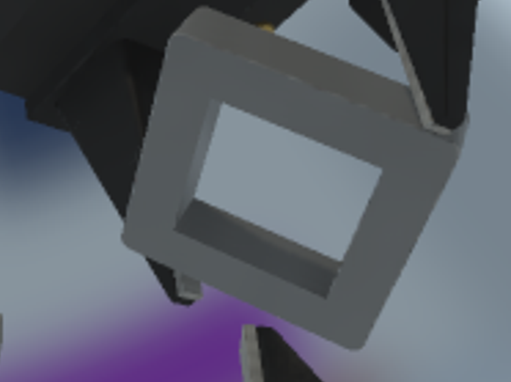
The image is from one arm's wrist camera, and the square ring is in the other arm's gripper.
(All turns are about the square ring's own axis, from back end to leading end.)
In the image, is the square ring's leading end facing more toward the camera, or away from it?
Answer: Toward
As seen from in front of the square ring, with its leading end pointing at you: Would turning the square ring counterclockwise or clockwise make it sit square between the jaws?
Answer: Clockwise
